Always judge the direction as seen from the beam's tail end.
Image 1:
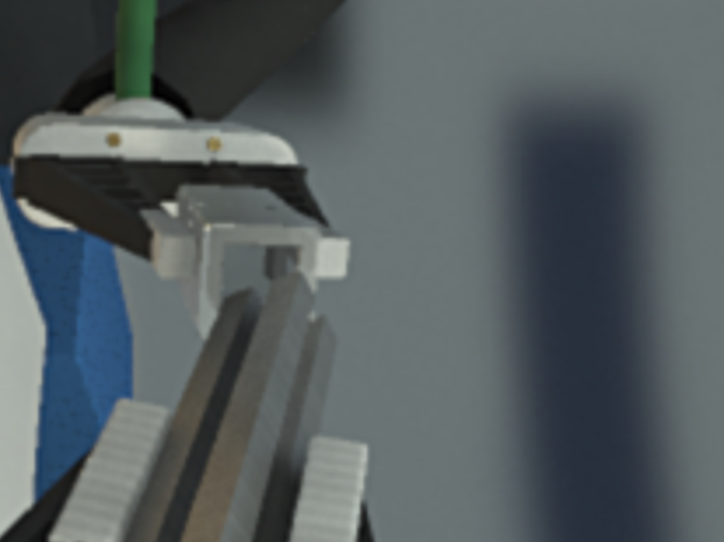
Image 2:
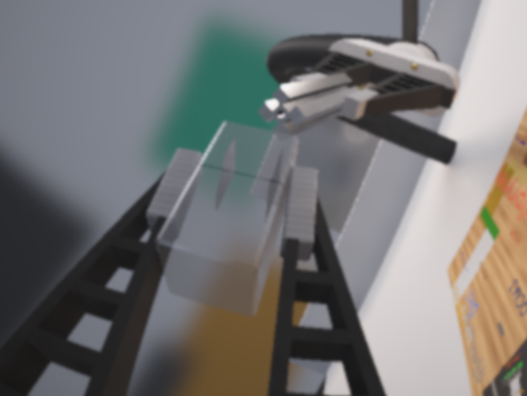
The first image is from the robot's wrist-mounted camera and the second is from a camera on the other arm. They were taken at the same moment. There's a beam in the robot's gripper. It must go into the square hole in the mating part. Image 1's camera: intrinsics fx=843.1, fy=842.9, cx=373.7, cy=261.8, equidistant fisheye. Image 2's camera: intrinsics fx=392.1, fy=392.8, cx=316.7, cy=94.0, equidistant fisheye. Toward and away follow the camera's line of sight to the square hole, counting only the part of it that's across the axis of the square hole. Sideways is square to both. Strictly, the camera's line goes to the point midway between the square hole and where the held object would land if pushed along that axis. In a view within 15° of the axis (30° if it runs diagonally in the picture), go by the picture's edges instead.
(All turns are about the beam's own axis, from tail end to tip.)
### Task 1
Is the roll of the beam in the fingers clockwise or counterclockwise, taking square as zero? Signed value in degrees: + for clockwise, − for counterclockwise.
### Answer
-31

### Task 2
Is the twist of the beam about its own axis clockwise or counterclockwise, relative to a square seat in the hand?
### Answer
counterclockwise
